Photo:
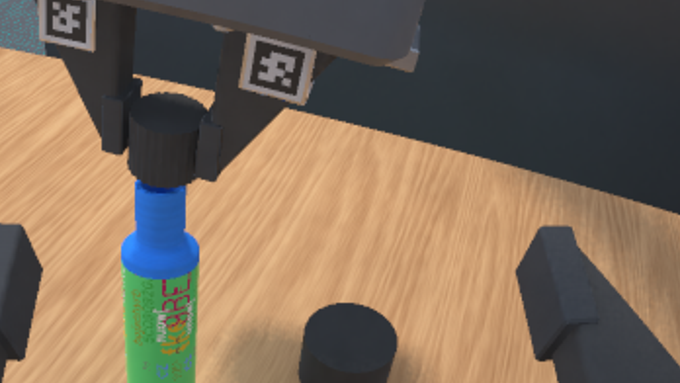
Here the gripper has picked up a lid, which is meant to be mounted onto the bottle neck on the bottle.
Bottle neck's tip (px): x=160, y=183
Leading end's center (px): x=164, y=164
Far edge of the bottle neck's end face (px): x=160, y=171
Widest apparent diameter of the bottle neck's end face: 51 px
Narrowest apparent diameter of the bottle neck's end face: 24 px
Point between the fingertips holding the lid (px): x=165, y=153
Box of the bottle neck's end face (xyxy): [134, 171, 186, 195]
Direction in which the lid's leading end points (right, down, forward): [-0.15, 0.76, 0.63]
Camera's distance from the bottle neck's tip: 20.3 cm
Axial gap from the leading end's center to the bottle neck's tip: 8.6 mm
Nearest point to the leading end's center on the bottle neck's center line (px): x=161, y=157
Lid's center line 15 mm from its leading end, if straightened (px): x=165, y=117
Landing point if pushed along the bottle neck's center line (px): x=164, y=190
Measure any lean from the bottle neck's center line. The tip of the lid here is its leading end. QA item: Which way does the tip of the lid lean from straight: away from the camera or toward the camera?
The tip leans 11° away from the camera.
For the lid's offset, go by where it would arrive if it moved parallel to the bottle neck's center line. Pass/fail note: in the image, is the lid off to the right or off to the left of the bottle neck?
Off to the right
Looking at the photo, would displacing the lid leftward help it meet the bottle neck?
Yes
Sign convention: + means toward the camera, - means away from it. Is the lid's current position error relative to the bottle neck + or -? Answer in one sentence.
The error is +.
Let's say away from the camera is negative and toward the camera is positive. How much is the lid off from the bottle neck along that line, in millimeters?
+4.9 mm
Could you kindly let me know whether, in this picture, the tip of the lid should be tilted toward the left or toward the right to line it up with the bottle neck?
The tip should be tilted toward the right.
